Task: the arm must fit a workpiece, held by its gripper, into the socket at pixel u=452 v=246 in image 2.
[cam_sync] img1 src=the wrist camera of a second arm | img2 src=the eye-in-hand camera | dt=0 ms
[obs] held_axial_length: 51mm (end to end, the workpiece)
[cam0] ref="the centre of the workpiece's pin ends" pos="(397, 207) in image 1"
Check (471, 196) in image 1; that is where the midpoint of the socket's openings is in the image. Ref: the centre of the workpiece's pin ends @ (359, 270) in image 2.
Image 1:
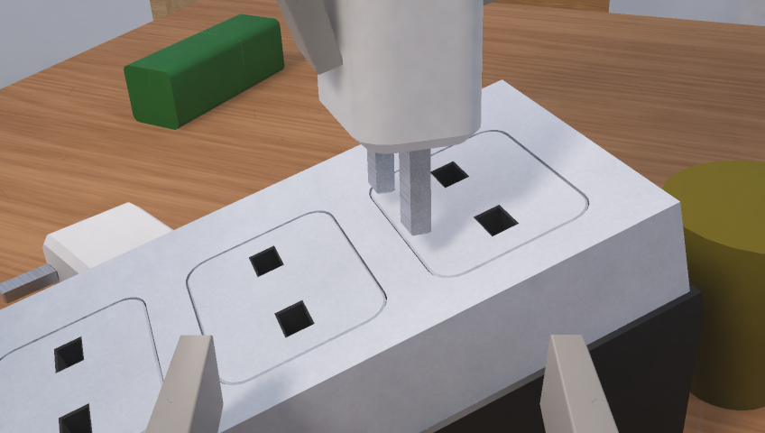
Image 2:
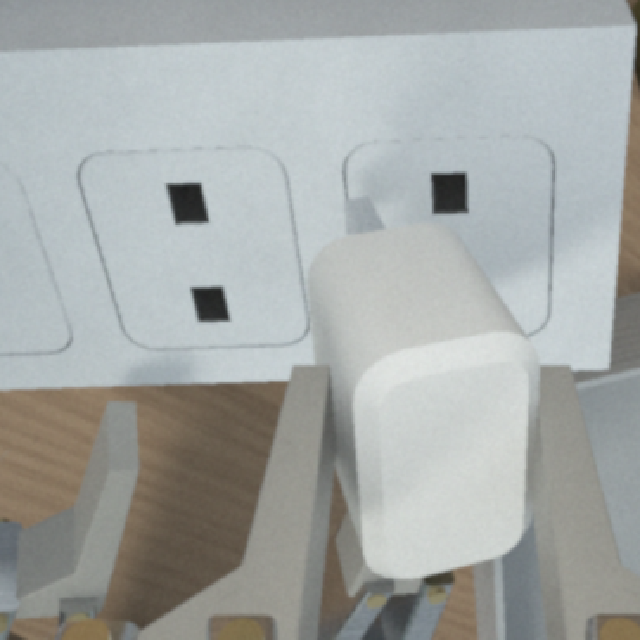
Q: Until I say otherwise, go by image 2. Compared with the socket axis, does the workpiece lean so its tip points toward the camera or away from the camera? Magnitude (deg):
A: away, 7°
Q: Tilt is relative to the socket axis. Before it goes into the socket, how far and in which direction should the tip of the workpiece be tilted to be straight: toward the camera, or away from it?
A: 7° toward the camera
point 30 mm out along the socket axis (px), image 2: (455, 367)
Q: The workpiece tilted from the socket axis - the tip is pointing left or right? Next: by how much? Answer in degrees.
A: left, 17°
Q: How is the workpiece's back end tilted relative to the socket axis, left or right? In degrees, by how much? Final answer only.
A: right, 17°
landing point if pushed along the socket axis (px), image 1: (404, 228)
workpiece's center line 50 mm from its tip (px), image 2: (452, 468)
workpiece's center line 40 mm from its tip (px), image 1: (392, 7)
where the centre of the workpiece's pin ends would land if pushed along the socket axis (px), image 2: (361, 251)
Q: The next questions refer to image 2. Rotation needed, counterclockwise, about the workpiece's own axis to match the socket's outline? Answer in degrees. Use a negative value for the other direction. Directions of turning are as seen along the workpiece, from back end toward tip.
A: 3
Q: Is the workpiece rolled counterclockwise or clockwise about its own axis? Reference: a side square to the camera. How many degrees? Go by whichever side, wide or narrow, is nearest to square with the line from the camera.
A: clockwise, 18°
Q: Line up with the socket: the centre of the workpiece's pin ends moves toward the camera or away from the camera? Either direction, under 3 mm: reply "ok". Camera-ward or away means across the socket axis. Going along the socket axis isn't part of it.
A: ok
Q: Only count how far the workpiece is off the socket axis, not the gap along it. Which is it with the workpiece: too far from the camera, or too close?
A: Too far from the camera, 1.6 mm.
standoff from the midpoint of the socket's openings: 5.5 mm
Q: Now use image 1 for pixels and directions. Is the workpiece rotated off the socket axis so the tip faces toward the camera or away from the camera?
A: toward
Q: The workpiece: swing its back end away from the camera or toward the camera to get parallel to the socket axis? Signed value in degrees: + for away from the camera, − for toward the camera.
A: -10
